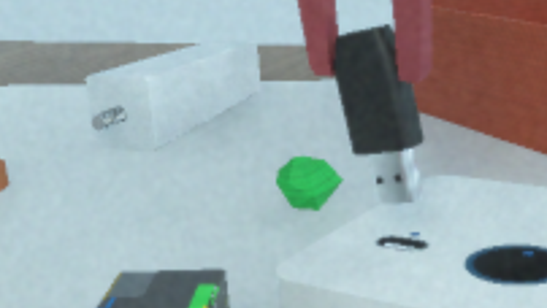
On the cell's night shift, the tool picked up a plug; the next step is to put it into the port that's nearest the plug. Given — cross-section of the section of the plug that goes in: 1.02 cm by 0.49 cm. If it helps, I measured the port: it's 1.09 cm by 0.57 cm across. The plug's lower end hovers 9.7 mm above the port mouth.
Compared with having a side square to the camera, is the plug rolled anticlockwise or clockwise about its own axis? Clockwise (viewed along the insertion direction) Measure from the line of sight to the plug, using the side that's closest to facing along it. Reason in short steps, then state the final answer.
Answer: Across its tip, its midline runs from [379, 202] to [421, 199]
Square to the camera, that would run from [376, 205] to [424, 195]
So it's rolled about 33° clockwise
Final answer: clockwise

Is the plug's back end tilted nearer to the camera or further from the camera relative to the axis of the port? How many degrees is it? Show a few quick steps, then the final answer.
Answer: If it were straight, the plug would be seen about 71° from end-on
It's seen about 77° from end-on
Its back end leans 77 - 71 = 6° further from the camera, so its tip points nearer to the camera
Final answer: 6° further

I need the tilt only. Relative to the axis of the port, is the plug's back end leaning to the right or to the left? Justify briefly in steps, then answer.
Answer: Tip at [400, 200]
30 mm back along its center line: [368, 60]
If it were straight, that would be at [394, 58]
The difference has a component of 26.2 px to the left
At about 5.0 px/mm, that's 26.2 / 5.0 = 5.2 mm
Its back end leans asin(5.2 / 30) = 10° that way, so its tip points to the right
Final answer: left
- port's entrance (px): [401, 243]
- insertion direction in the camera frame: [0.08, 0.94, 0.34]
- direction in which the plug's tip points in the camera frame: [0.24, 0.95, 0.21]
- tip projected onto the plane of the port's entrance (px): [401, 243]
